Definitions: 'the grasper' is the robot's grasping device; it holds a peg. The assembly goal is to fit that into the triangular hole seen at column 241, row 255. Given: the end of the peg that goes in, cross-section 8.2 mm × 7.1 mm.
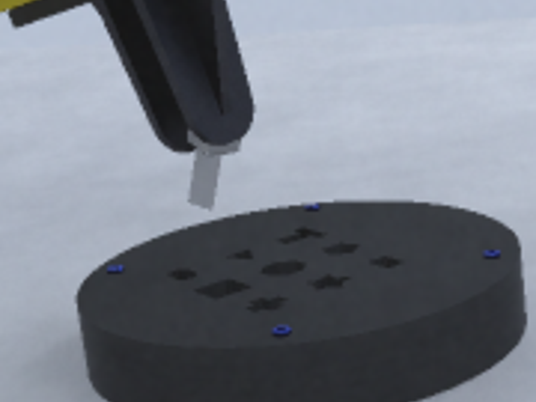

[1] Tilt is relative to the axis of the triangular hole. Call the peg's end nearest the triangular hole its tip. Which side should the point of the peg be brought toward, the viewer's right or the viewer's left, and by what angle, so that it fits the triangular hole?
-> The viewer's right, 16°

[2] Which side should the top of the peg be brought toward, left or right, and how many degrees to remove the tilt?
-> Left, 16°

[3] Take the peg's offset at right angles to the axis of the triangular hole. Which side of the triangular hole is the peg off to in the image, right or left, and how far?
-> Left, 9 mm

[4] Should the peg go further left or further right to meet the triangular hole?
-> right
